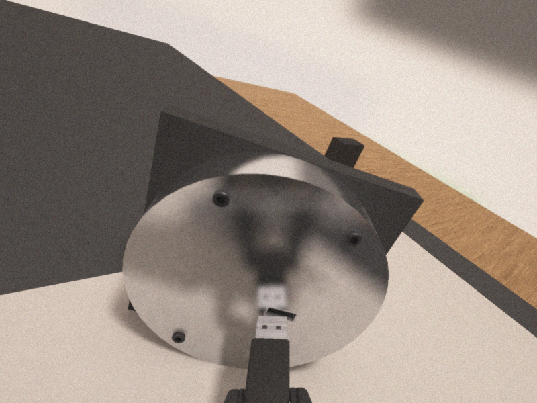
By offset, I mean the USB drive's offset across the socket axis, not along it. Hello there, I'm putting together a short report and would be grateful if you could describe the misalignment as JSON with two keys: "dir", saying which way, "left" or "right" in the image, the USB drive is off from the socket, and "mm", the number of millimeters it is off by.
{"dir": "left", "mm": 4}

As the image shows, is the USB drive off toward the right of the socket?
No

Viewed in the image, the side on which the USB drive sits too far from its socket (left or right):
Left

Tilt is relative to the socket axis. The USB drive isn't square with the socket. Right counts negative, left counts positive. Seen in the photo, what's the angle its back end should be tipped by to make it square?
-3°

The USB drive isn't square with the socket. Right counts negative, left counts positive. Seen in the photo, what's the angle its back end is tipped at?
3°

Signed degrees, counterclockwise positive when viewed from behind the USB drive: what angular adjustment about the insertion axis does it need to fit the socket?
-20
